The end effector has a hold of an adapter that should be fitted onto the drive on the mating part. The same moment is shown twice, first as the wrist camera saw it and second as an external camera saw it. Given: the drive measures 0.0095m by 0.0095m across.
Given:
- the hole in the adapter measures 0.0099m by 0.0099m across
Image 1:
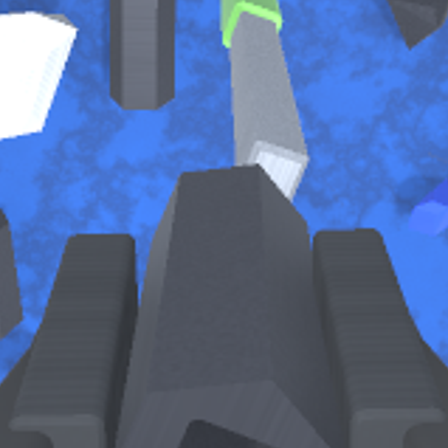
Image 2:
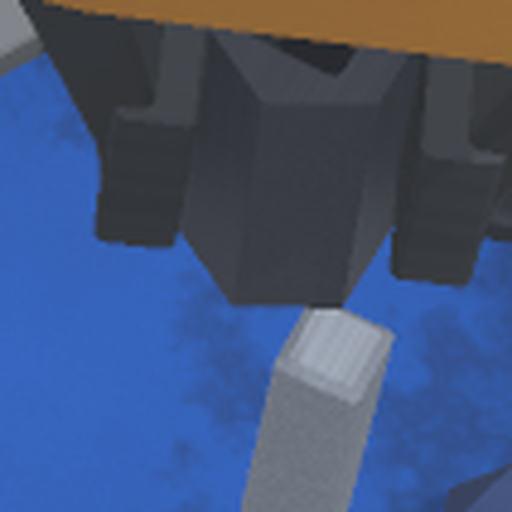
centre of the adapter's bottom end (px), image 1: (229, 230)
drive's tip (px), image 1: (273, 176)
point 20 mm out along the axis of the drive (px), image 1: (284, 254)
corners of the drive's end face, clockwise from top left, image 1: (259, 148), (304, 163), (287, 204), (242, 189)
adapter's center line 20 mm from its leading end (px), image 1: (227, 330)
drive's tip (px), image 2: (335, 344)
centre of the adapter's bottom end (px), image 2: (283, 227)
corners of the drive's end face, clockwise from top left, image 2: (318, 297), (387, 331), (353, 392), (284, 358)
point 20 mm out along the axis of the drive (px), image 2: (358, 254)
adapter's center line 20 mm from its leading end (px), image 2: (300, 123)
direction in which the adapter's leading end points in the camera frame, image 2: [0.01, 0.49, 0.87]
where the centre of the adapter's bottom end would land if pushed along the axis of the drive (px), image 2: (264, 311)
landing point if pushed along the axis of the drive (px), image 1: (227, 161)
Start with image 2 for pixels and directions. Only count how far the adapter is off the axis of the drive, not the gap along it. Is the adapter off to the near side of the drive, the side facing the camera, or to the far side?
far
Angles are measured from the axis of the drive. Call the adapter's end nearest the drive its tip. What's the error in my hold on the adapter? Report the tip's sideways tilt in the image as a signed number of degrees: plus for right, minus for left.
2°
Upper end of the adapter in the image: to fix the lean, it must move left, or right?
right
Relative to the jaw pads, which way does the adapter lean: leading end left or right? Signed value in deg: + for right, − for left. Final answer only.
2
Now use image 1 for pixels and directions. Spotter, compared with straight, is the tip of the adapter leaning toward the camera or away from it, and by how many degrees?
Away from the camera, 3°
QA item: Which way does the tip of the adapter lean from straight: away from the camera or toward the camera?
The tip leans 3° away from the camera.
